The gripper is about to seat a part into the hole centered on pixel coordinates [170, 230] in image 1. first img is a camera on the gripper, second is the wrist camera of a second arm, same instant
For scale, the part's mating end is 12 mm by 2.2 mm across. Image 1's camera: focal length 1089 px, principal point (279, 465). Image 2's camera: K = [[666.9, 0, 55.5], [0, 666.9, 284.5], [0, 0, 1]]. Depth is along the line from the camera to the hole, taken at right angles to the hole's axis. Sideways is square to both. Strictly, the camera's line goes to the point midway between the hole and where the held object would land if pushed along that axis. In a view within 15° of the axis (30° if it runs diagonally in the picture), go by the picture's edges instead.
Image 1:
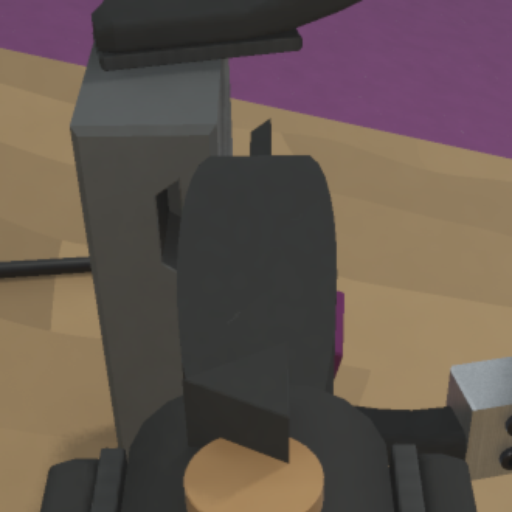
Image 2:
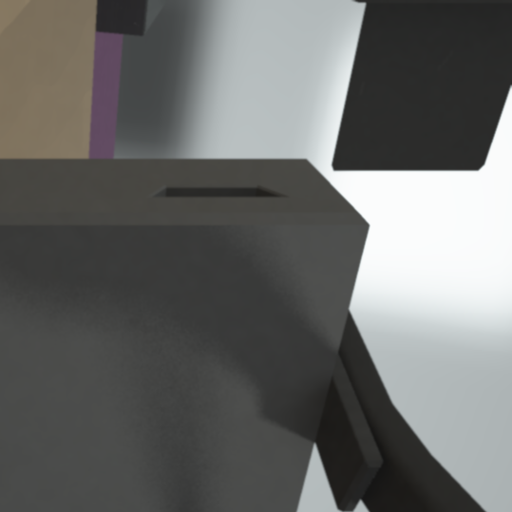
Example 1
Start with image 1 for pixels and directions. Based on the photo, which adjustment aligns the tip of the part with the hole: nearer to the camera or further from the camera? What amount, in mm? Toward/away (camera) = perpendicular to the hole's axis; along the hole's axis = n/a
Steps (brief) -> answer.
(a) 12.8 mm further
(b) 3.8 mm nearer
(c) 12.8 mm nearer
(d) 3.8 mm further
Image 1: tip at (261, 167), hole at (170, 230)
Image 2: tip at (400, 166), hole at (214, 190)
Let g be the gap along the axis, d the offset away from image 1's camera, and s the offset to the right in image 1
s ≈ 9.8 mm
In image 1 it looks -8.1 mm out along the axis: 0.52 g + 0.85 d - 0.06 s = -8.1
In image 2 it looks 3.2 mm out along the axis: 0.93 g - 0.05 d - 0.36 s = 3.2
Solving: g = 6.5 mm, d = -12.8 mm
So: a
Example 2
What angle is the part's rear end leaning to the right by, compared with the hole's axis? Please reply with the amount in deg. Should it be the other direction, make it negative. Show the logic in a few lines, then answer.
Tip at (261, 167)
50 mm back along its center line: (259, 490)
If it were straight, that would be at (259, 490)
The difference has a component of 0.0 px to the left
At about 13.22 px/mm, that's 0.0 / 13.22 = 0.0 mm
Its rear end leans asin(0.0 / 50) = 0° that way
So: 0
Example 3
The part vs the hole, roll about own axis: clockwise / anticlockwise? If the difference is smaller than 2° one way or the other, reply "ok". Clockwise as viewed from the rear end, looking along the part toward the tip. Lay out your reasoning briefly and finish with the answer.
Across its tip, its midline runs from (252, 167) to (271, 167)
Matched to the hole, that would run from (252, 167) to (271, 167)
So it's rolled about 0°
So: ok
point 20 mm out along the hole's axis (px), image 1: (158, 329)
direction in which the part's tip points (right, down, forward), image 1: [-0.01, -0.69, 0.73]
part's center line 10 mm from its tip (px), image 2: (435, 34)
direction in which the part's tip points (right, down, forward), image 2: [0.00, 0.87, 0.50]
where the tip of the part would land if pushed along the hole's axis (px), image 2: (380, 240)
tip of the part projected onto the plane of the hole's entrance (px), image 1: (262, 139)
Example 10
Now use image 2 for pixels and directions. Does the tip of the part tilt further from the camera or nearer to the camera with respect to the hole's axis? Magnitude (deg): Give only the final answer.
0°
